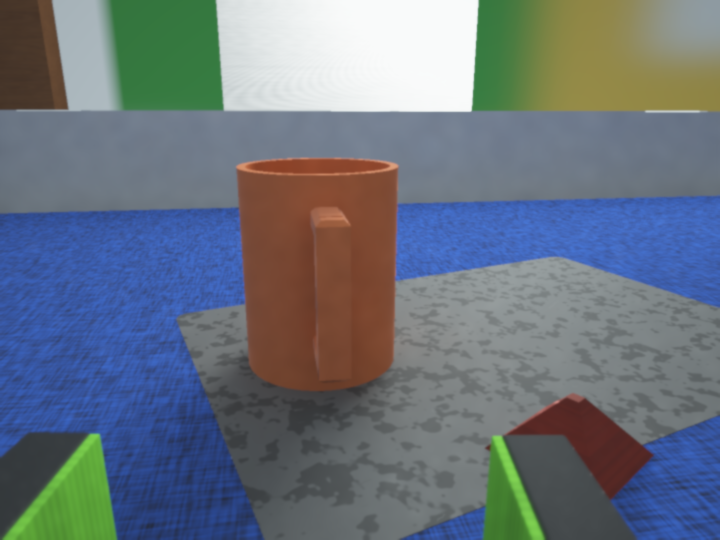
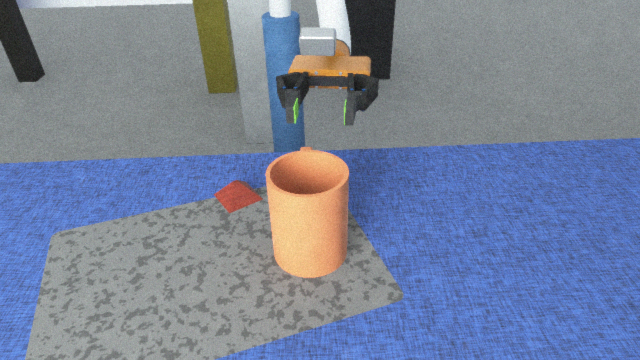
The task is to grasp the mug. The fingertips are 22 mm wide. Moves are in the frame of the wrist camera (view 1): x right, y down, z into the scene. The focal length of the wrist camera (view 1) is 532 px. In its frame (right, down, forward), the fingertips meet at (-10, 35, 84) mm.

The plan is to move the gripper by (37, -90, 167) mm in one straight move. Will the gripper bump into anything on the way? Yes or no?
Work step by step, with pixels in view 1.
Path of the gripper's tip: (297, 495) to (418, 154)
Height above the table: 58 mm to 95 mm
After 119 mm, a finger hits the mug at (313, 235).
Answer: Yes

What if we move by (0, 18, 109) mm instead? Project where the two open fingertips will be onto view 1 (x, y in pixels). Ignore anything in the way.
(251, 416) and (414, 417)
